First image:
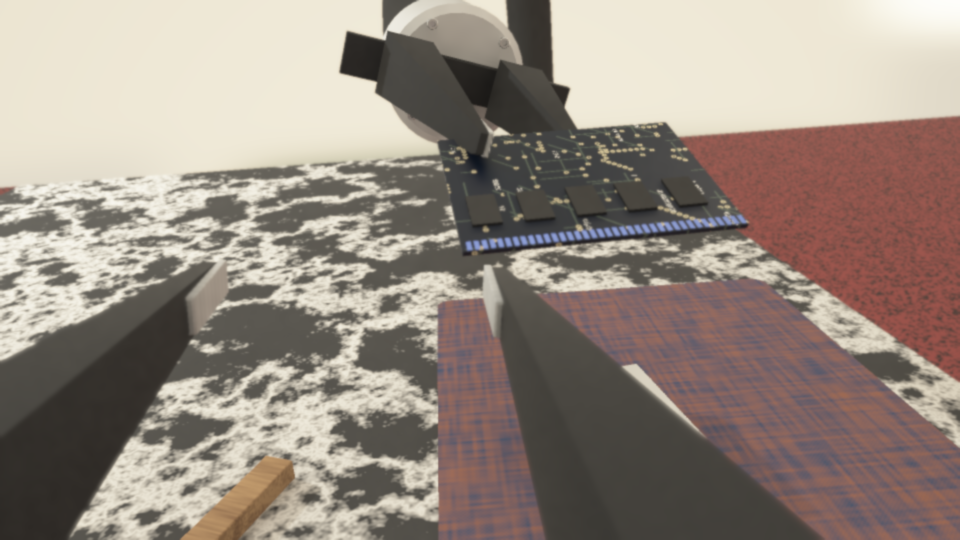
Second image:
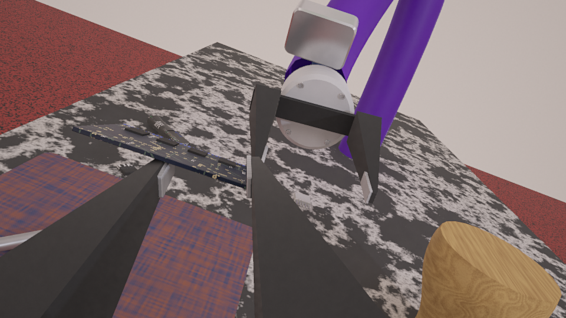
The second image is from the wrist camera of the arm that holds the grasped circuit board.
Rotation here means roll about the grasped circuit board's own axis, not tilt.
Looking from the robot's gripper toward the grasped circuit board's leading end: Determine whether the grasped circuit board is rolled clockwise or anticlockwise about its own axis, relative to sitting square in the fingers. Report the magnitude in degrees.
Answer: Clockwise, 18 degrees
